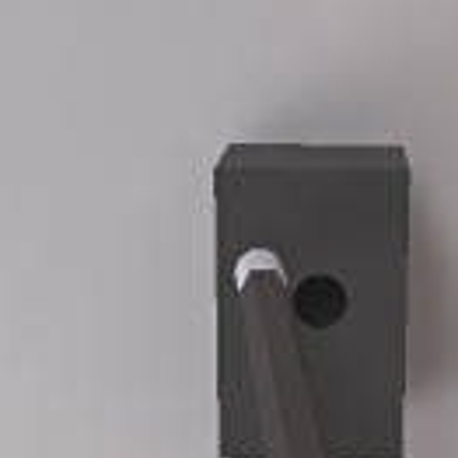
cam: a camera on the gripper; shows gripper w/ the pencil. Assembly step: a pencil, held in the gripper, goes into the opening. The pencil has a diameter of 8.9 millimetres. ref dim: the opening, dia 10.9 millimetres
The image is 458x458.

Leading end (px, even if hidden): [259, 270]
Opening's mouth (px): [319, 301]
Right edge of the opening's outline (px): [347, 301]
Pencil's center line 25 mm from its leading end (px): [267, 307]
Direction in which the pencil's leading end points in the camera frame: [-0.10, -0.38, 0.92]
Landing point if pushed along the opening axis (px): [261, 264]
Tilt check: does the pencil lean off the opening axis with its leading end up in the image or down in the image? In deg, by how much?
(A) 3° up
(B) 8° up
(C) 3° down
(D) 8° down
A
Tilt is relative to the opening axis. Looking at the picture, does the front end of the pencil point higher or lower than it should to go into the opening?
higher
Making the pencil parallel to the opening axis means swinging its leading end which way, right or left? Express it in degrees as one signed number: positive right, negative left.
6
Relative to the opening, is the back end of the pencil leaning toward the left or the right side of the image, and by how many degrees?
Toward the right side, 6 degrees
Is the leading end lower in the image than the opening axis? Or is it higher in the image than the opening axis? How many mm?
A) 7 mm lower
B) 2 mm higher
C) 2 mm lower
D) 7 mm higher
D
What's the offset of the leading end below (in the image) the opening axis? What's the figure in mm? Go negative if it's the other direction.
-7
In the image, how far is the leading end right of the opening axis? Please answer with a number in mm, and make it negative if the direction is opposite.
-11
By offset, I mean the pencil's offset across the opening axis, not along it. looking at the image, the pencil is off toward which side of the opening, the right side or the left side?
the left side
